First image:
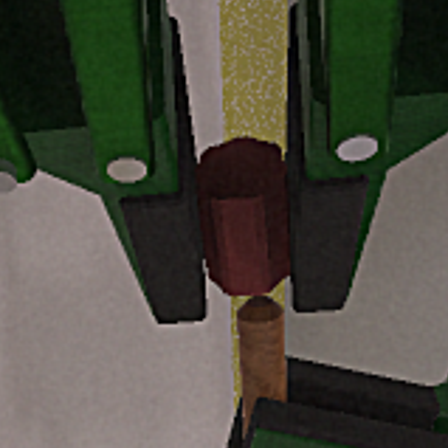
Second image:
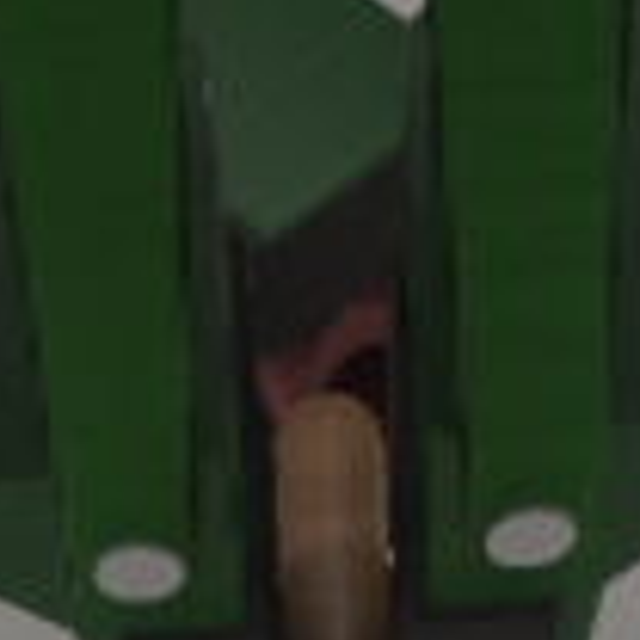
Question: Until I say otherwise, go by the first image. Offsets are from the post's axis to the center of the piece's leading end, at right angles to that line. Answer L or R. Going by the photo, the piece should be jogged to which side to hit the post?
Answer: R
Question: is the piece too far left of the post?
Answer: yes
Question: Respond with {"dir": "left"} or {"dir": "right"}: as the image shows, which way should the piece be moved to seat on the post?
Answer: {"dir": "right"}
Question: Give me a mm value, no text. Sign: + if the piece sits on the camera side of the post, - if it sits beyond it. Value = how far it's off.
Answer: -3.6
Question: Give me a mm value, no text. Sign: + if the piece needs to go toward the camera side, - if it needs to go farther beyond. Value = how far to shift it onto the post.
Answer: 3.6
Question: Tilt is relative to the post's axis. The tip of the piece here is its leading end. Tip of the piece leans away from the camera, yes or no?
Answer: Yes
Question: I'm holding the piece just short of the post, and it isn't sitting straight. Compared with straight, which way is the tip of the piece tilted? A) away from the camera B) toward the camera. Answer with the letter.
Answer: A
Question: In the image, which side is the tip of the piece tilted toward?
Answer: Right
